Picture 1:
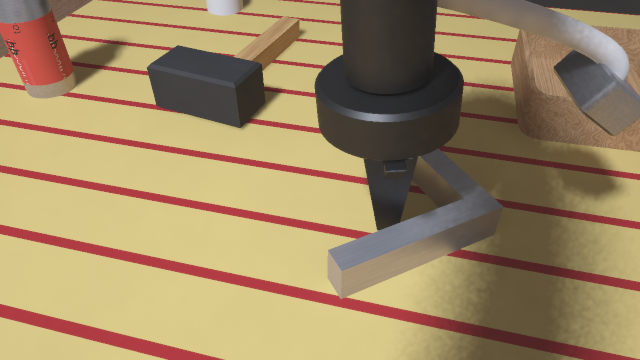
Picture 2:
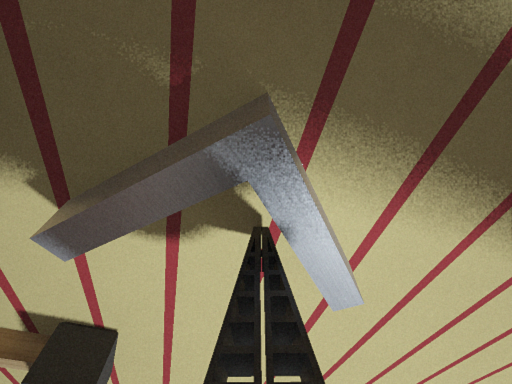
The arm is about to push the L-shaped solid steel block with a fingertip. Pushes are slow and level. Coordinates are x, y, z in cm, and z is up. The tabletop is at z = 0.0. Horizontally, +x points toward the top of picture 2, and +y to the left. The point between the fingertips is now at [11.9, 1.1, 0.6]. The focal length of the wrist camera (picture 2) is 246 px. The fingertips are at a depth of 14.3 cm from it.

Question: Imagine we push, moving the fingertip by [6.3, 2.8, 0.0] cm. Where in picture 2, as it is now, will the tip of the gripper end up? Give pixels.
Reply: [198, 132]

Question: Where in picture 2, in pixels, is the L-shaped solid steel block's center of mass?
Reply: [235, 209]

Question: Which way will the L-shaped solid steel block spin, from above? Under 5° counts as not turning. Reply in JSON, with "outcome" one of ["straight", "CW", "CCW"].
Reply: {"outcome": "straight"}

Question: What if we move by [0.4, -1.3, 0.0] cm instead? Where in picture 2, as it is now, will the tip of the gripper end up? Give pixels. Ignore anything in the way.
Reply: [284, 230]
